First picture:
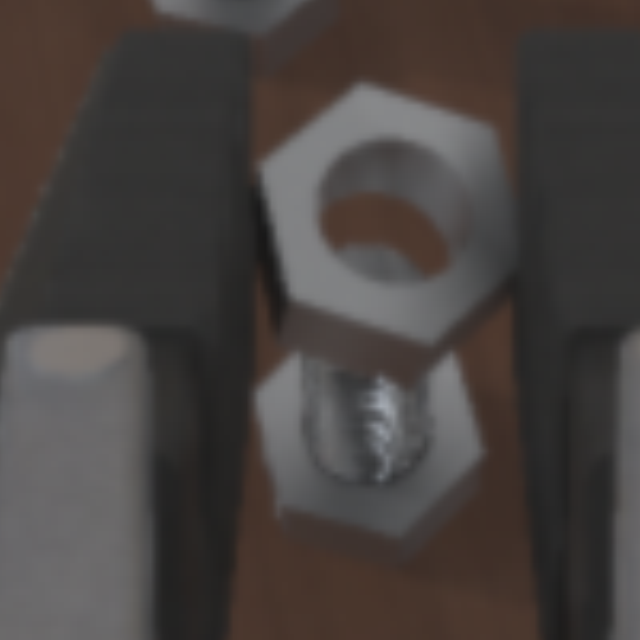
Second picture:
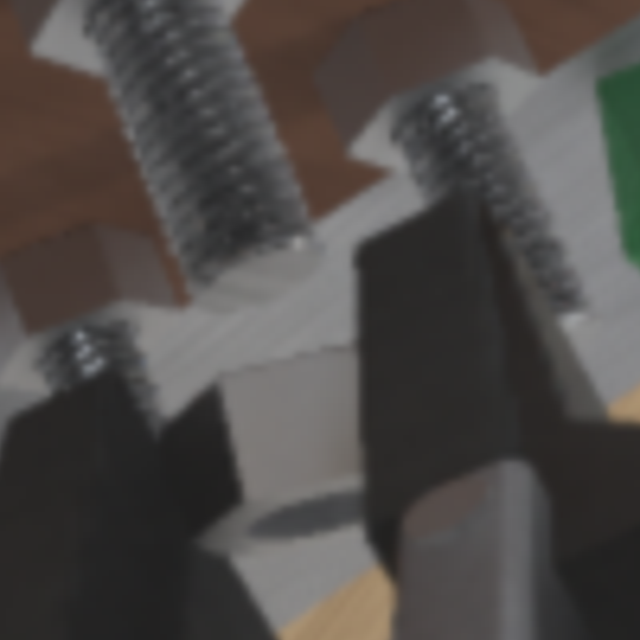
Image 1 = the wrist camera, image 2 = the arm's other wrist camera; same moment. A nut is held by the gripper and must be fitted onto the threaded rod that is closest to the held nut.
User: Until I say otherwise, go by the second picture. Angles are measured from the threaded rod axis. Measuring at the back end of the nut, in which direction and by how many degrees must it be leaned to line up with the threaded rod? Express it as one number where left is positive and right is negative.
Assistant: -8°
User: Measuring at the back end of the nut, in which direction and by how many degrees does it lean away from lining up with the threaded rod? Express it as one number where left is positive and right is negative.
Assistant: +8°
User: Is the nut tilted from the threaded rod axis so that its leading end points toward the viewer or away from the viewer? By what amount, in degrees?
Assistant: 2° toward
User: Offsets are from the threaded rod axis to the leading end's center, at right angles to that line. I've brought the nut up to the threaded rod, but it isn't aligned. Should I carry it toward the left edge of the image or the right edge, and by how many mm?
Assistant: The right edge, 0.8 mm
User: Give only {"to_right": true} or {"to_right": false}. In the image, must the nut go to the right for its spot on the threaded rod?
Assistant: {"to_right": true}
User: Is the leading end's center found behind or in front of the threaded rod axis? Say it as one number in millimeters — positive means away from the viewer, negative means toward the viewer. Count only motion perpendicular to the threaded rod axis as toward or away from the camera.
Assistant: -0.1
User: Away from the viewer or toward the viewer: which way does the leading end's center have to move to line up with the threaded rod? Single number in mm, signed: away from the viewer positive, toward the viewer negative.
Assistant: 0.1
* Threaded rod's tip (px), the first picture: [365, 306]
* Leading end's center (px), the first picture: [375, 262]
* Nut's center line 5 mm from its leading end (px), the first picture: [386, 232]
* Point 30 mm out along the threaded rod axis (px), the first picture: [362, 111]
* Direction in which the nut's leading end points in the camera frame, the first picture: [-0.15, 0.57, 0.81]
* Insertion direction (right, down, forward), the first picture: [0.00, 0.58, 0.81]
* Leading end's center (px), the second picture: [293, 392]
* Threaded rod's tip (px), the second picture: [260, 280]
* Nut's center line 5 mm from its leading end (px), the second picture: [310, 463]
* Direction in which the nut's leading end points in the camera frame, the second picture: [-0.23, -0.88, 0.42]
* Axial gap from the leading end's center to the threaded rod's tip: 8.3 mm
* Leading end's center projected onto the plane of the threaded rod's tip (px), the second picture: [250, 284]
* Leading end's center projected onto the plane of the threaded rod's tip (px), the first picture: [375, 310]
